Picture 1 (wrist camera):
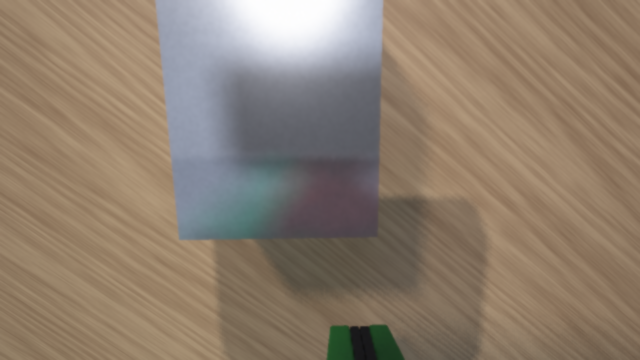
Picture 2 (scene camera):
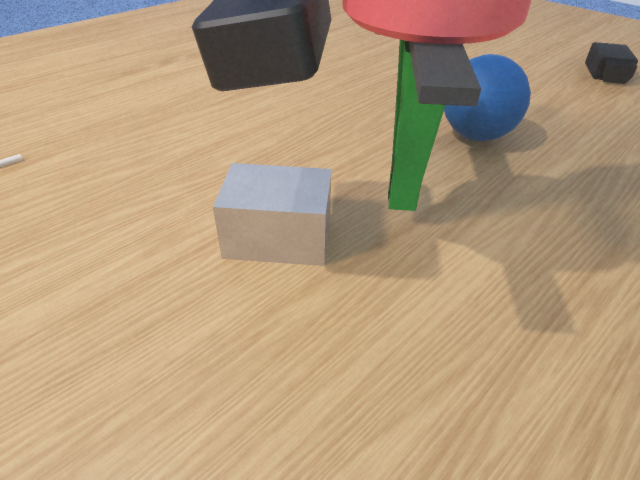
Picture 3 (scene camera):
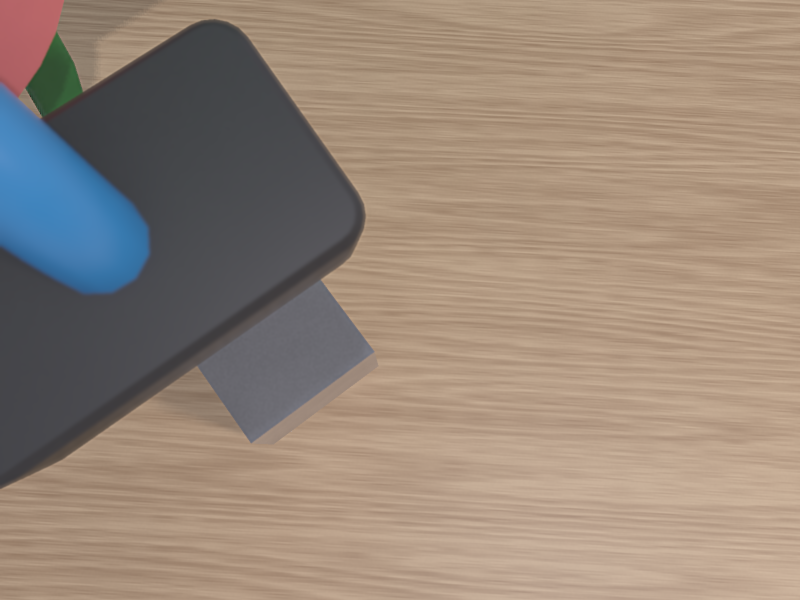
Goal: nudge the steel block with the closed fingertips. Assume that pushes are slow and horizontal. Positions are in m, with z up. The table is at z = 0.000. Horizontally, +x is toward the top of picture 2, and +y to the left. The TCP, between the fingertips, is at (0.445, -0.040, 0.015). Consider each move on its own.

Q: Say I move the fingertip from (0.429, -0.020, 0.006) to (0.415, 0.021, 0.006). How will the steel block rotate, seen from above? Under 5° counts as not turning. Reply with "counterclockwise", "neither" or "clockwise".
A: clockwise

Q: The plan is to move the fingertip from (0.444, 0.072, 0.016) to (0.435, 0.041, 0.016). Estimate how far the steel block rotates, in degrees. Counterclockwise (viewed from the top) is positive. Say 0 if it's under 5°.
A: 0

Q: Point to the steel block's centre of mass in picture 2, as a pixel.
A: (277, 213)

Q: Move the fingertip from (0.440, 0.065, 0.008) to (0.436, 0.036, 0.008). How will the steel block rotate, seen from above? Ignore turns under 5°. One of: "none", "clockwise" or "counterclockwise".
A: none

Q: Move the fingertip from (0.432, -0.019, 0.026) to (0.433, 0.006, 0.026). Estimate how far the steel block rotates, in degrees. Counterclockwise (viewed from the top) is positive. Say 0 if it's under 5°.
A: 0

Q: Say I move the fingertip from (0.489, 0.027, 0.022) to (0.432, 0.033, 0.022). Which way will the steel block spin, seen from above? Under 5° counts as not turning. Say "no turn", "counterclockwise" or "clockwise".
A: counterclockwise

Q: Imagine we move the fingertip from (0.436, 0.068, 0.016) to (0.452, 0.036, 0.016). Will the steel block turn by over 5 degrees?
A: Yes.

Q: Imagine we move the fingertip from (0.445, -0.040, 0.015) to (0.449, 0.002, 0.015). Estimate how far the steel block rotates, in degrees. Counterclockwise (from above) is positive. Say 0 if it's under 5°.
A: 9

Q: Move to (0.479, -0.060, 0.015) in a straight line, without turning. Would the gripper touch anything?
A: No

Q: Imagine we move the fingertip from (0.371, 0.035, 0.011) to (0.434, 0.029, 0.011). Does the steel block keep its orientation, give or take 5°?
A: No.

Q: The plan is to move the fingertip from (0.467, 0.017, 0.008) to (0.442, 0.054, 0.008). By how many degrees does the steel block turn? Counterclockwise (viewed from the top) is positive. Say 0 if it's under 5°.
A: 32

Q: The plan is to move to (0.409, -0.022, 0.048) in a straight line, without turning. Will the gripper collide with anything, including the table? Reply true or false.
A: false

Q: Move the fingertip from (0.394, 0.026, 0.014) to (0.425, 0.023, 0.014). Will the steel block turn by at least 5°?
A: No

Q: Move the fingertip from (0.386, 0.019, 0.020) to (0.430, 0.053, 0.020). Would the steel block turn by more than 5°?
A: Yes.
